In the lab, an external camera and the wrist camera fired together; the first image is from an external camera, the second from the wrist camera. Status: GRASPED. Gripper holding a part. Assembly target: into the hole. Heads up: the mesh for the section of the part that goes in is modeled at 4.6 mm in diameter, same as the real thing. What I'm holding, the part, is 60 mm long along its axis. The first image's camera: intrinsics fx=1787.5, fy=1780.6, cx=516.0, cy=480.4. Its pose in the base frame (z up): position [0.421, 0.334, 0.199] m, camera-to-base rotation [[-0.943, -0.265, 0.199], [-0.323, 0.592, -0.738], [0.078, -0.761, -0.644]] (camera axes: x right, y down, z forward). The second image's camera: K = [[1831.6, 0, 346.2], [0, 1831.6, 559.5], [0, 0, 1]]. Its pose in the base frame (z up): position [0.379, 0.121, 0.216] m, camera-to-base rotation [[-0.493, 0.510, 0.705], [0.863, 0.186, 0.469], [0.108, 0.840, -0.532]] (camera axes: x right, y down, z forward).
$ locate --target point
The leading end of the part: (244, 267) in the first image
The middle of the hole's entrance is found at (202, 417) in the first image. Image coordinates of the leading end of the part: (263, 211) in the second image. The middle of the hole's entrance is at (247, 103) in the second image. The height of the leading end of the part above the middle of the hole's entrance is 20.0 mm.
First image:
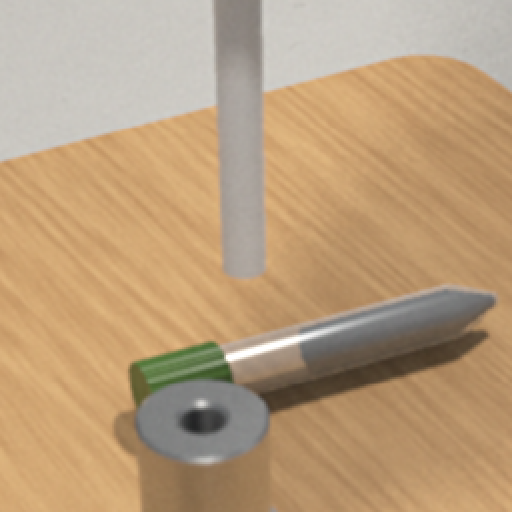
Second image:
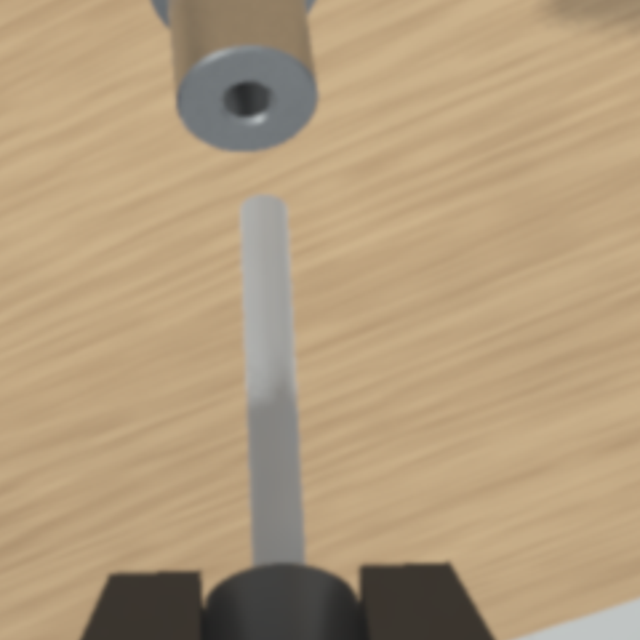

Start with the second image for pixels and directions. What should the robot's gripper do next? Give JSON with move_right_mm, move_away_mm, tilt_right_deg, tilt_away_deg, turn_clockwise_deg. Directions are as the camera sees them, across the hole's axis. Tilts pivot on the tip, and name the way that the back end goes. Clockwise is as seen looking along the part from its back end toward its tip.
{"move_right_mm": -0.4, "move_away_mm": 5.0, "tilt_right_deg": 3, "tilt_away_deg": 0, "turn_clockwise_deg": 0}
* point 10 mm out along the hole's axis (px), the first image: (199, 345)
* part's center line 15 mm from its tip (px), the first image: (241, 138)
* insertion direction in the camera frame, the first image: [-0.08, 0.76, 0.64]
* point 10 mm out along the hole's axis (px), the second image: (255, 172)
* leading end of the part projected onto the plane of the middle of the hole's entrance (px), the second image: (247, 66)
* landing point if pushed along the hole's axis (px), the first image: (247, 416)
